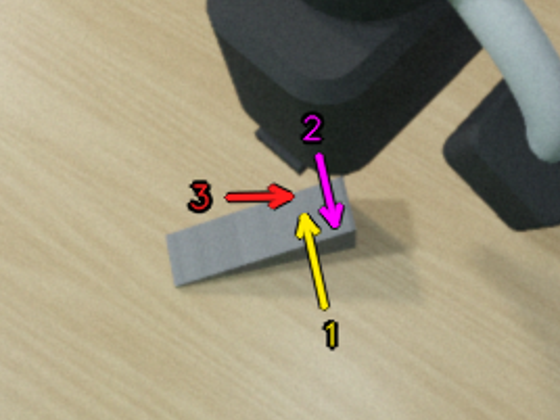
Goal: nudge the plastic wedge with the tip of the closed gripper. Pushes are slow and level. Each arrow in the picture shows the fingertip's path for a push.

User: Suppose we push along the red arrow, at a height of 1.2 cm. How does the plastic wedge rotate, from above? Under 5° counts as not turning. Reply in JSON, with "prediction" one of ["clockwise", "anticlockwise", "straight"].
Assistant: {"prediction": "straight"}
